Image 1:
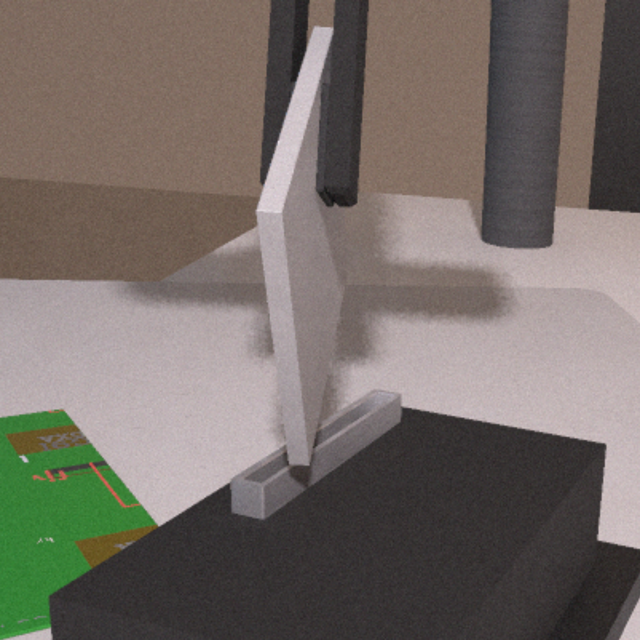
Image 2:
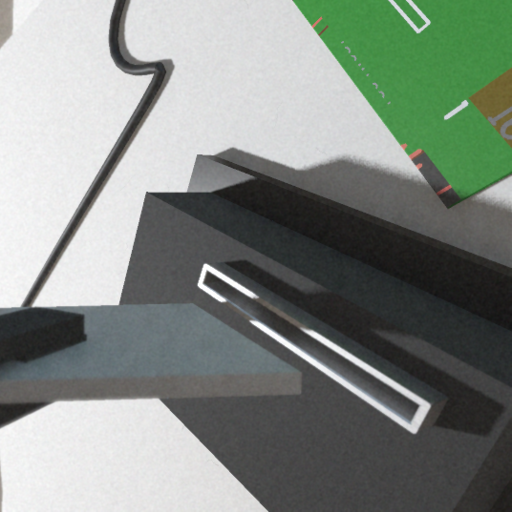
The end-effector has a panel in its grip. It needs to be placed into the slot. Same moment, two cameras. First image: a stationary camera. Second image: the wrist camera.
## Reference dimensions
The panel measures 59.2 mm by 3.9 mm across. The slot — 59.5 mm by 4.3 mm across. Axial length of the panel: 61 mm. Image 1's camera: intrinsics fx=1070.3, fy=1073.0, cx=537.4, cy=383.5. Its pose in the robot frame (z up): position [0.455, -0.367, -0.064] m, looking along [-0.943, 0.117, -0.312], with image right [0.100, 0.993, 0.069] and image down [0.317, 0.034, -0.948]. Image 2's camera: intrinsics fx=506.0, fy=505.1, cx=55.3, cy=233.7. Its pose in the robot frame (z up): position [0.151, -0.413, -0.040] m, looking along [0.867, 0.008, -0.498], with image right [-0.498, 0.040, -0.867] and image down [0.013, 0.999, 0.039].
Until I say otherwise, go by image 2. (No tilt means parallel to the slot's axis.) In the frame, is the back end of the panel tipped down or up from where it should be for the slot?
up
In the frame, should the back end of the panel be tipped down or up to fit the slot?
down
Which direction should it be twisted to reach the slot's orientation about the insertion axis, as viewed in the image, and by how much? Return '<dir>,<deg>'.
clockwise,20
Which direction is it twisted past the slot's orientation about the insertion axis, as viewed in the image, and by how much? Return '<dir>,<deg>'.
counterclockwise,20
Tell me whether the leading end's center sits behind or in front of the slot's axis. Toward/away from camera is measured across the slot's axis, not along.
Behind
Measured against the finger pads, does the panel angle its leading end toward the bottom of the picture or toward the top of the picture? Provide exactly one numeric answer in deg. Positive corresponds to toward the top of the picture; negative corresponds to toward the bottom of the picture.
0
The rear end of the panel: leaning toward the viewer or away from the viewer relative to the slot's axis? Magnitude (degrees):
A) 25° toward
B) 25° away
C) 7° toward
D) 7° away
B
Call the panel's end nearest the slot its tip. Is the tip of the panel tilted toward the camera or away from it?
toward
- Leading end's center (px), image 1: x=321, y=359
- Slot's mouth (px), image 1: x=326, y=431
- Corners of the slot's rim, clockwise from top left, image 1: x=241, y=477, x=377, y=391, x=393, y=394, x=260, y=481
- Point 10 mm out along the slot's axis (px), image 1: x=326, y=388
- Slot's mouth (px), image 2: x=290, y=332
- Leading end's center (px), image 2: x=234, y=337
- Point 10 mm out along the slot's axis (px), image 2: x=263, y=338
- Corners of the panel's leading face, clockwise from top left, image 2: x=193, y=303, x=302, y=372, x=301, y=394, x=193, y=316
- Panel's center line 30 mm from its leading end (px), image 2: x=106, y=340
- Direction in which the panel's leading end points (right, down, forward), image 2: [1.00, -0.01, 0.05]
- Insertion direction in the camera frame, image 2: [0.87, -0.04, 0.50]
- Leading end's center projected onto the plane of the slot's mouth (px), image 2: x=282, y=327
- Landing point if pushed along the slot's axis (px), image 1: x=320, y=435
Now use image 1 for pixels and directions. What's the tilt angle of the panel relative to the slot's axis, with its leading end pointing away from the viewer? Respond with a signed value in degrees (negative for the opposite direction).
27
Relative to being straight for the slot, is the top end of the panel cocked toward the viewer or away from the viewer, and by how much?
Toward the viewer, 27°
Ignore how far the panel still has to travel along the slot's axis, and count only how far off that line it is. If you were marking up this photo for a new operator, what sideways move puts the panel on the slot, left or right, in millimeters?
Right, 1.1 mm
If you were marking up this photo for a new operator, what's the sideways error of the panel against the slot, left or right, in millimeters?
Left, 1.1 mm
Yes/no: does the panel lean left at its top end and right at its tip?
yes
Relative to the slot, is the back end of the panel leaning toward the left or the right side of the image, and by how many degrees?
Toward the left side, 4 degrees
